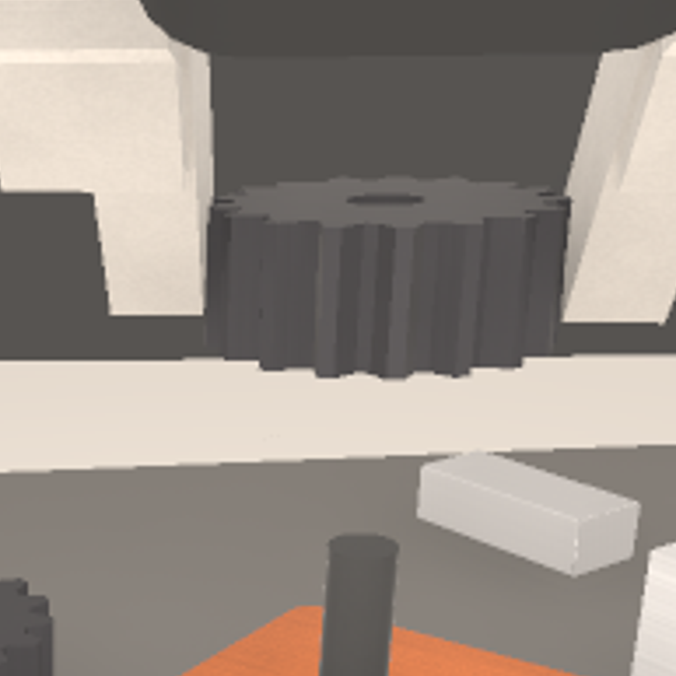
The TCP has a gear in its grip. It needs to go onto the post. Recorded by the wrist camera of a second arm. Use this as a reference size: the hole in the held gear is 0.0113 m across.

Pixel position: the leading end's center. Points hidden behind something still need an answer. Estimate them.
[376, 340]
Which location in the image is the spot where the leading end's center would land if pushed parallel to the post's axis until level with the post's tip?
[361, 533]
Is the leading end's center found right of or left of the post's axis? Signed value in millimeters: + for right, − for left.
-0.5
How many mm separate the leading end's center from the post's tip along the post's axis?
30.3 mm
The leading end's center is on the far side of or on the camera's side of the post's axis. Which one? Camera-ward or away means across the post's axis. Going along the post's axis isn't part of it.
Far side
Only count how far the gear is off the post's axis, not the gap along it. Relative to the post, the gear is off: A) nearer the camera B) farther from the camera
B
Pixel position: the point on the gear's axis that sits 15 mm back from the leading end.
[383, 236]
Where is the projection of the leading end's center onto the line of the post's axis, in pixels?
[379, 350]
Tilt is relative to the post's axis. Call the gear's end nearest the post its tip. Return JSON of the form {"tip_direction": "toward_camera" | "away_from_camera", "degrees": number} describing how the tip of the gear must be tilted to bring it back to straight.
{"tip_direction": "away_from_camera", "degrees": 3}
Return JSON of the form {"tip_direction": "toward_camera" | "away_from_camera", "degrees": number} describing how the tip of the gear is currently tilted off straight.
{"tip_direction": "toward_camera", "degrees": 3}
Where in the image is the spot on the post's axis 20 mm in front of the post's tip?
[373, 419]
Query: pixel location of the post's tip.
[363, 545]
